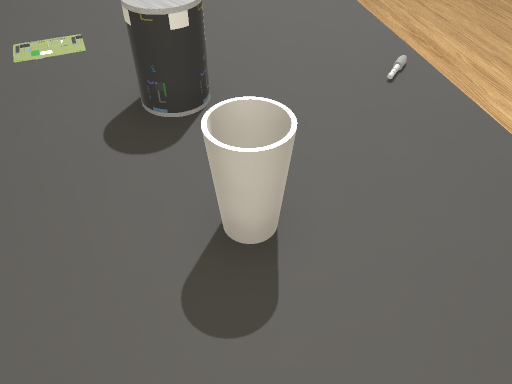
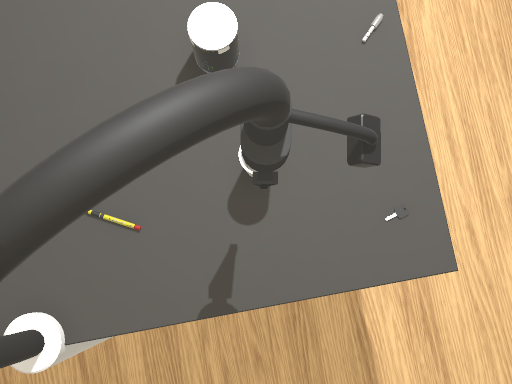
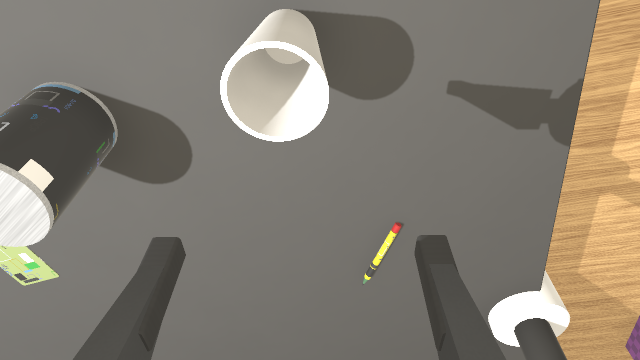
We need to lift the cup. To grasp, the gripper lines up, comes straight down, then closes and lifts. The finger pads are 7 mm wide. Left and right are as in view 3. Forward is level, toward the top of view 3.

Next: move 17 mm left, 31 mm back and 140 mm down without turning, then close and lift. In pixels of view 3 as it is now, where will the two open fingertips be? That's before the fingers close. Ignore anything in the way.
(227, 120) and (343, 118)

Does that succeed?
No.

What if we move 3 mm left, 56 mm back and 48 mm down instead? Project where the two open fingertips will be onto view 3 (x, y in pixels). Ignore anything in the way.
(227, 253) and (376, 252)

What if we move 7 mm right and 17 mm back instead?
(214, 280) and (429, 279)

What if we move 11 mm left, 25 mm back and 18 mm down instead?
(182, 257) and (371, 256)
